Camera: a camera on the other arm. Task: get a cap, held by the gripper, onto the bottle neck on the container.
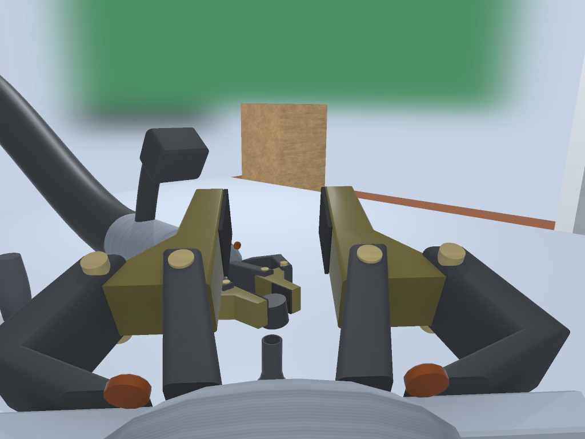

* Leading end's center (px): [275, 322]
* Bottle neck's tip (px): [272, 339]
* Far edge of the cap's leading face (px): [274, 314]
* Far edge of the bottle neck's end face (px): [272, 334]
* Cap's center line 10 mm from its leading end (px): [272, 305]
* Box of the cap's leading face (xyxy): [260, 314, 288, 329]
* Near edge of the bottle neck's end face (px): [271, 345]
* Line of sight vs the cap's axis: 60 degrees
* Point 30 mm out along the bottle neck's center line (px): [272, 287]

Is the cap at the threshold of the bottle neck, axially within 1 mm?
No
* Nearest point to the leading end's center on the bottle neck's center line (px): [272, 323]
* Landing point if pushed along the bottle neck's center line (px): [274, 338]

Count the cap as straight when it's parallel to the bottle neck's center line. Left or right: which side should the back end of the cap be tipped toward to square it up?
Right

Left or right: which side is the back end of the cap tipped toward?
Left

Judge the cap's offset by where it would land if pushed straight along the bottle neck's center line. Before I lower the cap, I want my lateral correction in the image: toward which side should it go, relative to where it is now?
The left.
